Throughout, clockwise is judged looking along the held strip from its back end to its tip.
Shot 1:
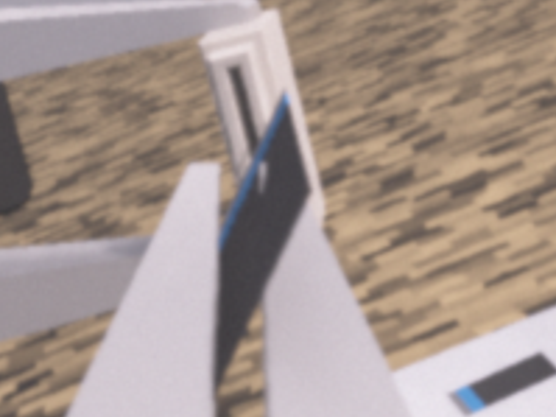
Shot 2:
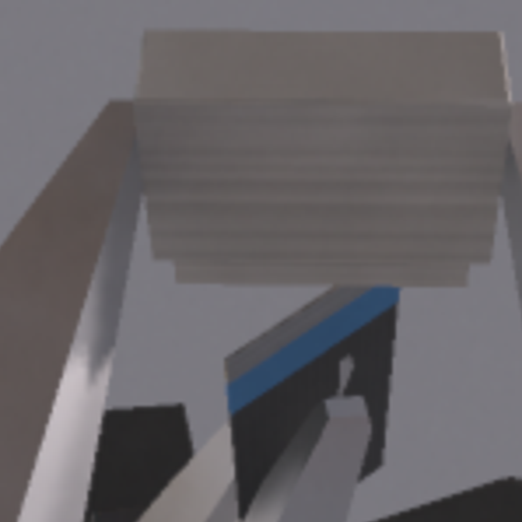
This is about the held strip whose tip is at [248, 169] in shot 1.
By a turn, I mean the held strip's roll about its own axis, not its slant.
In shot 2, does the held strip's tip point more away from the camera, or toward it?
toward

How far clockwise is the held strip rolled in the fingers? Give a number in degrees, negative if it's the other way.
23.8
